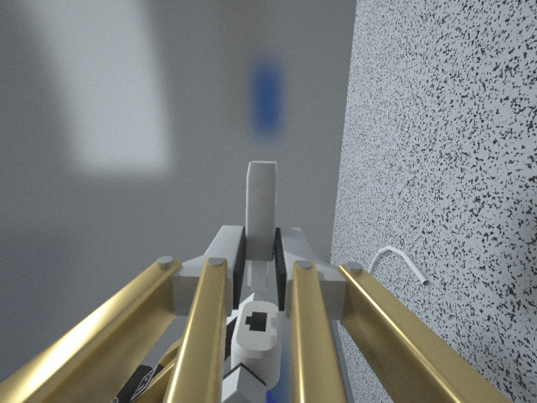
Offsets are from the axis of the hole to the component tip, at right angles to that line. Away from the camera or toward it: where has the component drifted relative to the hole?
Away from it
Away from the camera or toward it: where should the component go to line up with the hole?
Toward it
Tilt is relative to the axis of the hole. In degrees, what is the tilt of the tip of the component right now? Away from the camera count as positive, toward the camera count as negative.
-3°
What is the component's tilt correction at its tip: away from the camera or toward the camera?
The tip needs 3° away from the camera.
